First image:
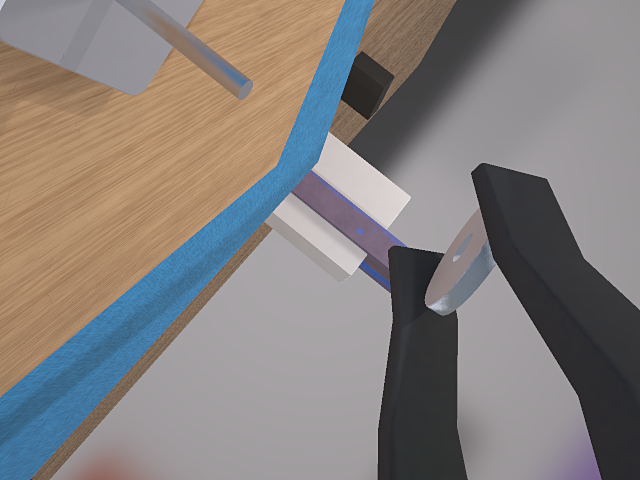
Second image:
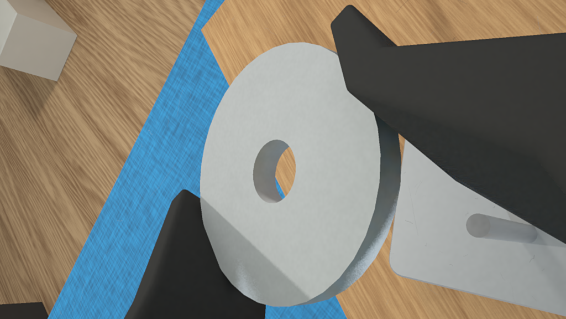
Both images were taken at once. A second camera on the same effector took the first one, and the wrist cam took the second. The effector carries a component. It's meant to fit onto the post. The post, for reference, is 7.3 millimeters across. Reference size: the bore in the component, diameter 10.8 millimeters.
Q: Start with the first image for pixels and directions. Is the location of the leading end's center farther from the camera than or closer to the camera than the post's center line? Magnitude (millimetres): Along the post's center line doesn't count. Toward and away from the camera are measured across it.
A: 3.6 mm farther

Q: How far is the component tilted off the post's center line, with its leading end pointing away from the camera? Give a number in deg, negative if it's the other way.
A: 3

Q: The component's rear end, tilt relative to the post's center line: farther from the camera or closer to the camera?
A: closer

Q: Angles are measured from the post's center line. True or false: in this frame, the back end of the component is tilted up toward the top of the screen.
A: True

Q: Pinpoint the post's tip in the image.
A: [245, 90]

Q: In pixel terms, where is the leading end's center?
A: [462, 247]

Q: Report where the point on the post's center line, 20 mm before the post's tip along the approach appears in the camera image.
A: [294, 128]

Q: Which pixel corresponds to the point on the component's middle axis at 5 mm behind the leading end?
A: [476, 255]

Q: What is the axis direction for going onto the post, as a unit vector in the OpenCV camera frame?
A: [-0.78, -0.63, 0.04]

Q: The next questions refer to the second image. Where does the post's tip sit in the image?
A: [478, 225]

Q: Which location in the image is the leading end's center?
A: [295, 174]

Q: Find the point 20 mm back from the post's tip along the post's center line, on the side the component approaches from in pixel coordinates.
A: [453, 221]

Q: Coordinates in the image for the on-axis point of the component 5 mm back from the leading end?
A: [274, 171]

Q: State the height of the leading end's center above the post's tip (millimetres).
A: 85.5

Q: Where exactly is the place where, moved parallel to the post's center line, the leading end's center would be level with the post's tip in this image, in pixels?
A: [466, 212]

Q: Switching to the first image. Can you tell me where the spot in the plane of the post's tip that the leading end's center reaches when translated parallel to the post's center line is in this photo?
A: [256, 83]

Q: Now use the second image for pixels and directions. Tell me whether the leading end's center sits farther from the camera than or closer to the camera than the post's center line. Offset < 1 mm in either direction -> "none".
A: farther

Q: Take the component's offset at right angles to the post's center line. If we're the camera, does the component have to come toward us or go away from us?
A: toward us

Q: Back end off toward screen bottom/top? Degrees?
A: Toward screen bottom, 3°

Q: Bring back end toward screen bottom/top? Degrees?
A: Toward screen top, 3°
